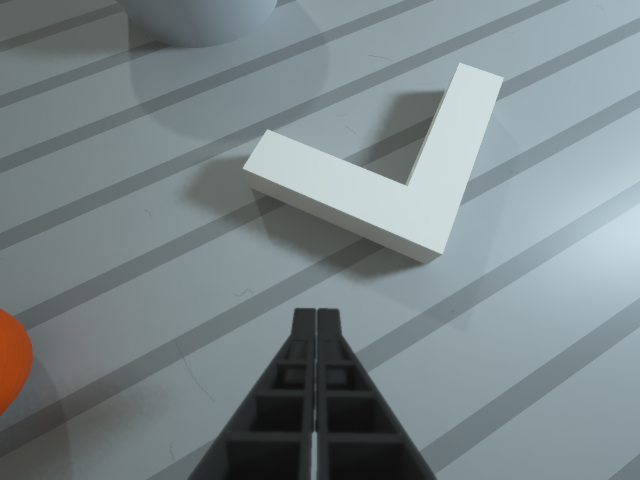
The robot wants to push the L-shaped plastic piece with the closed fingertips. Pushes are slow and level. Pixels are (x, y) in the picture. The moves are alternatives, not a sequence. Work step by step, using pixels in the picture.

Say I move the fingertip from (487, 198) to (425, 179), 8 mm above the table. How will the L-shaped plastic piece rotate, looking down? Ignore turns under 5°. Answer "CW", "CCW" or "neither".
Center of mass: (396, 169)
Looking along the push, its line passes 1 mm right of the center of mass.
That leaves almost no lever to turn it.
Answer: neither

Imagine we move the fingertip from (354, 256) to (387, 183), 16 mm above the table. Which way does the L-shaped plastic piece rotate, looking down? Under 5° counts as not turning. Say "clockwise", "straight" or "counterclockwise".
Center of mass: (396, 169)
Looking along the push, its line passes 2 mm left of the center of mass.
That leaves almost no lever to turn it.
Answer: straight

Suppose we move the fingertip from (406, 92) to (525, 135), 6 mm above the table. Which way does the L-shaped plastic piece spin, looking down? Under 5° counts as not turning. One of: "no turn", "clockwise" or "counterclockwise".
Center of mass: (396, 169)
Looking along the push, its line passes 62 mm left of the center of mass.
Pushing on the left turns it clockwise.
Answer: clockwise

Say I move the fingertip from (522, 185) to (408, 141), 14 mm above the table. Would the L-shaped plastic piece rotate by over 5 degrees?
Center of mass: (396, 169)
Looking along the push, its line passes 20 mm right of the center of mass.
Pushing on the right turns it counterclockwise.
Answer: Yes.

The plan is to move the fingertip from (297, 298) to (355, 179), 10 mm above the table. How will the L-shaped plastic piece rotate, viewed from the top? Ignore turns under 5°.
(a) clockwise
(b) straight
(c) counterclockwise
Center of mass: (396, 169)
Looking along the push, its line passes 20 mm left of the center of mass.
Pushing on the left turns it clockwise.
Answer: a

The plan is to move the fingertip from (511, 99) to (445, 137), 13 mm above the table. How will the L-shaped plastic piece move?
Center of mass: (396, 169)
Looking along the push, its line passes 1 mm right of the center of mass.
The fingertip meets that side 58° from head-on, so it slides along it, and the force ends up right of the center of mass.
That turns it counterclockwise.
Answer: It slides, and turns counterclockwise by about 20° (seen from above).

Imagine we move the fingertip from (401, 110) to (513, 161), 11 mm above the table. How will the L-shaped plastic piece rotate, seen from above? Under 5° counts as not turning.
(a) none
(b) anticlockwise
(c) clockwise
Center of mass: (396, 169)
Looking along the push, its line passes 40 mm left of the center of mass.
Pushing on the left turns it clockwise.
Answer: c

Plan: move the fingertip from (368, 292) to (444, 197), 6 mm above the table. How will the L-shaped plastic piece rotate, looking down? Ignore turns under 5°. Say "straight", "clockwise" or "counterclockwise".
Center of mass: (396, 169)
Looking along the push, its line passes 32 mm right of the center of mass.
Pushing on the right turns it counterclockwise.
Answer: counterclockwise
